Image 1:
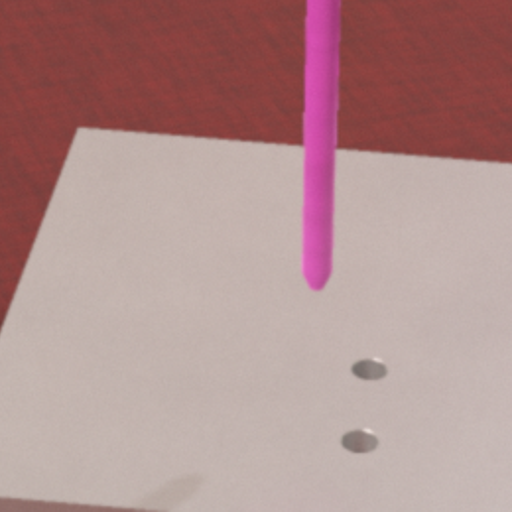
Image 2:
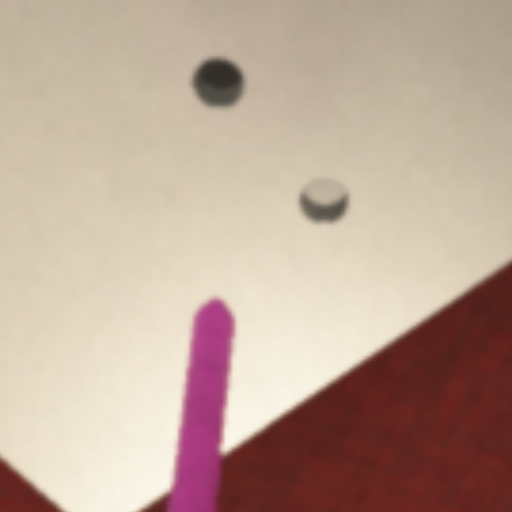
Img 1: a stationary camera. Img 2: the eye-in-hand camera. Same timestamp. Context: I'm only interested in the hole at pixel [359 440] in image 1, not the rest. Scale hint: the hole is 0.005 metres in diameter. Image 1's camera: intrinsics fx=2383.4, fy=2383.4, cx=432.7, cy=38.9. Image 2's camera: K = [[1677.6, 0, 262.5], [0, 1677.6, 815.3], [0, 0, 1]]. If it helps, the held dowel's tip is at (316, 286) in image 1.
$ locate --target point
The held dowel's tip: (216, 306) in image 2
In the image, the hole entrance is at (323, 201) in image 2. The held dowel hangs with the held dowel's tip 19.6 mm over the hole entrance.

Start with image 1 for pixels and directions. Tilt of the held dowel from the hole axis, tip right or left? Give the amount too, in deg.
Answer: 1 degree right
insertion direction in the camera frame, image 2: [0.06, -0.77, 0.63]
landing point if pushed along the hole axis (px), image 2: (231, 197)

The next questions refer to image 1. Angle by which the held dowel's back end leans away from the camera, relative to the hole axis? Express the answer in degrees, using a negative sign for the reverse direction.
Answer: -2

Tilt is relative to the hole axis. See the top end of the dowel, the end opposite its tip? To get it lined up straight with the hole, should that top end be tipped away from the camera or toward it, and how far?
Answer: Away from the camera, 2 degrees.

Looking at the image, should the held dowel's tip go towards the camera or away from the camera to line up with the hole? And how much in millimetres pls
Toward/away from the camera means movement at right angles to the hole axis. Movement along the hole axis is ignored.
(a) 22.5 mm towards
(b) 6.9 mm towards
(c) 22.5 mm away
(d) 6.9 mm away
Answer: b

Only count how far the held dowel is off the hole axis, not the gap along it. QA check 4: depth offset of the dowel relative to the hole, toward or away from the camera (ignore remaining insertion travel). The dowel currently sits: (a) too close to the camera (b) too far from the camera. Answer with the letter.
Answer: b
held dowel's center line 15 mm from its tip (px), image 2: (204, 406)

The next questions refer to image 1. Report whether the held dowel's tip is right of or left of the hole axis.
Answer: left

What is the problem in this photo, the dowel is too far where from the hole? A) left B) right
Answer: A
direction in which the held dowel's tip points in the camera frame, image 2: [0.06, -0.79, 0.60]
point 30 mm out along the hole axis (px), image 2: (311, 376)
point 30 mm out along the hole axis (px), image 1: (371, 251)
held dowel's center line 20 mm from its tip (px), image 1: (319, 158)
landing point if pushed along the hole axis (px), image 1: (310, 407)
